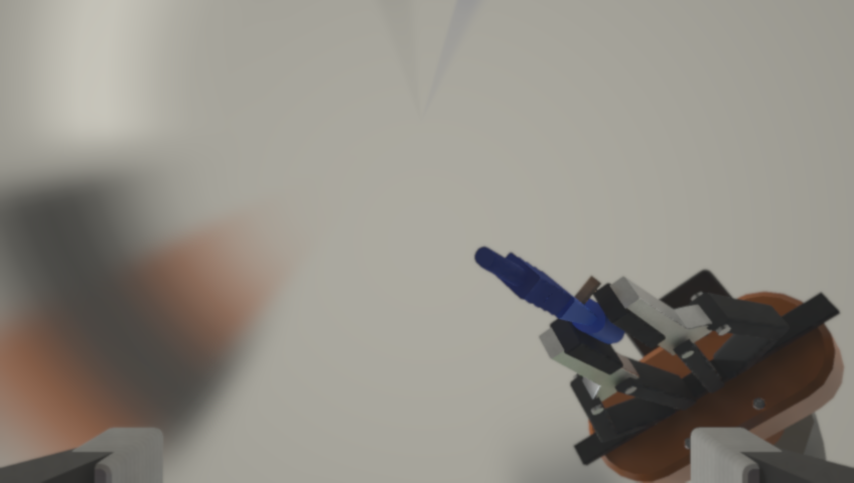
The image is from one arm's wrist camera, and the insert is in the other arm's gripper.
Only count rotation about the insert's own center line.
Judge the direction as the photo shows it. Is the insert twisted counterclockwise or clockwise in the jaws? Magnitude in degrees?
Counterclockwise, 16.1°
